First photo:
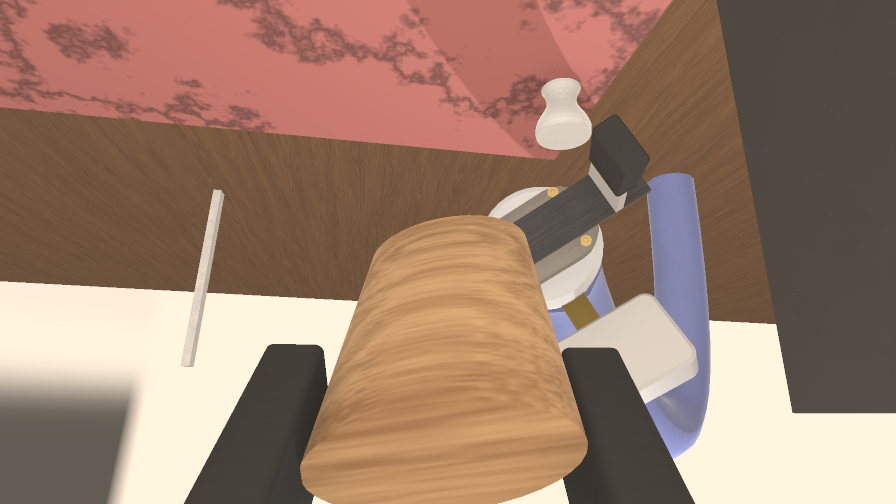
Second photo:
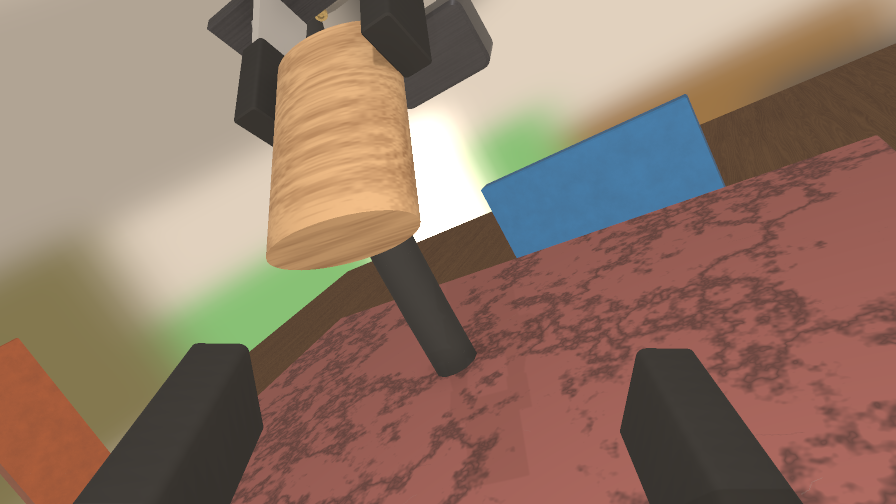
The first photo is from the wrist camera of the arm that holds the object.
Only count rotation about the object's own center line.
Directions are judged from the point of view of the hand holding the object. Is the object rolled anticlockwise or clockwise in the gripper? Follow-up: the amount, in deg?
anticlockwise, 13 degrees
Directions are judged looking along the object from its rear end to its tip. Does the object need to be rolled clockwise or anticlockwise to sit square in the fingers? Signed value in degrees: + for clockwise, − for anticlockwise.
13
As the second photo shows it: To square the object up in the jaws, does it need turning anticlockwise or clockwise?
anticlockwise
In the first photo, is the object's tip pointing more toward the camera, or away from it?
away
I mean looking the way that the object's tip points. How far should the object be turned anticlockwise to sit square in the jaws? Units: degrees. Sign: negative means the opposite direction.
-13
